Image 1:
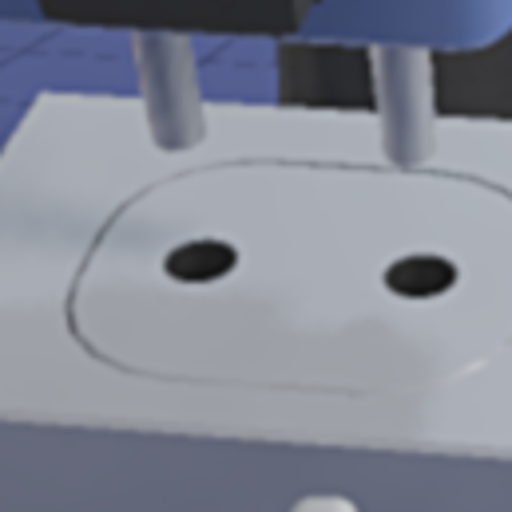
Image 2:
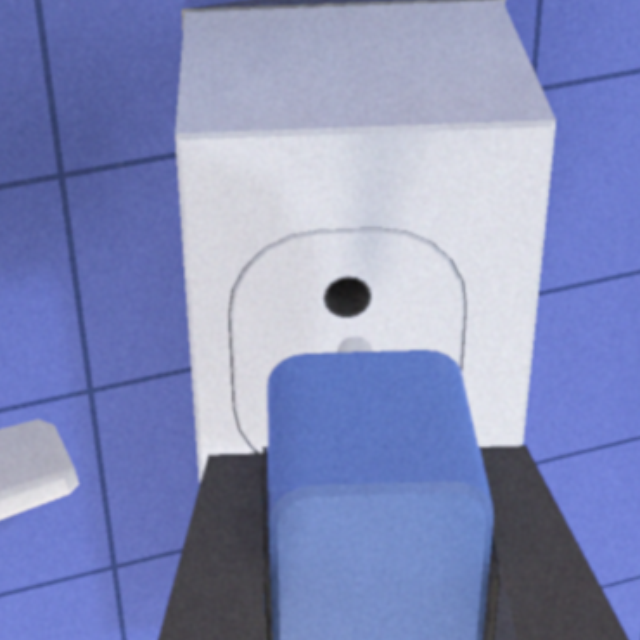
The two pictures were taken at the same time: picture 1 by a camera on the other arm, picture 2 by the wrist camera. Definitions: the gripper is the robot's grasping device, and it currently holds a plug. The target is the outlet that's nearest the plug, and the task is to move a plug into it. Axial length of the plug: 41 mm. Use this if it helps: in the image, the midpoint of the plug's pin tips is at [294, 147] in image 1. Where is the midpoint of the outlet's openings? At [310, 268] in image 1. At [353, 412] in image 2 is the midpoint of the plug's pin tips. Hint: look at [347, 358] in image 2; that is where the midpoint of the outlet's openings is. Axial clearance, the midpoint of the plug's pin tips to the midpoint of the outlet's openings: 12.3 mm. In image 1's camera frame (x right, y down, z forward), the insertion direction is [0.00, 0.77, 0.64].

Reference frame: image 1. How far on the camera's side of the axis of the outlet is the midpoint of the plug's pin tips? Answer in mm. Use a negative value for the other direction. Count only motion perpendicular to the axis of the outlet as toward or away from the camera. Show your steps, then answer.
Image 1: tip at [294, 147], outlet at [310, 268]
Image 2: tip at [353, 412], outlet at [347, 358]
Let g be the gap along the axis, d the offset away from image 1's camera, and s the offset to the right in image 1
s ≈ 0.1 mm
In image 1 it looks 9.9 mm out along the axis: 0.8 g + 0.6 d = 9.9
In image 2 it looks 0.0 mm across the axis (right is positive): 0.98 d + 0.22 s = 0.0
Solving: g = 12.4 mm, d = 0.0 mm
So: 0.0
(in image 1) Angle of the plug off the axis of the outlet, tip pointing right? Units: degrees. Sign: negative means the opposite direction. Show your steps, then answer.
Tip at [294, 147]
10 mm back along its center line: [279, 41]
If it were straight, that would be at [279, 41]
The difference has a component of 0.3 px left
At about 13.09 px/mm, that's 0.3 / 13.09 = 0.0 mm
Its back end leans asin(0.0 / 10) = 0° that way
So: 0
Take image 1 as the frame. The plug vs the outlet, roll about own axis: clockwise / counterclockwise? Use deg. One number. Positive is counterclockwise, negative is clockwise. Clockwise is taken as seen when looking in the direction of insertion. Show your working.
Across its tip, its midline runs from [155, 139] to [435, 156]
Matched to the outlet, that would run from [155, 139] to [435, 156]
So it's rolled about 0°
So: 0
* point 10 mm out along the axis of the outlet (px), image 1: [296, 171]
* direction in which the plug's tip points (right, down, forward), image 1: [0.00, 0.77, 0.64]
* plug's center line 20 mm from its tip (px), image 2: [364, 511]
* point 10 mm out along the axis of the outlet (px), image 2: [352, 401]
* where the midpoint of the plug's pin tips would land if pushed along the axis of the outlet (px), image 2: [347, 359]
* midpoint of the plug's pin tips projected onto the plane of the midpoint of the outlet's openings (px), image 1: [311, 268]
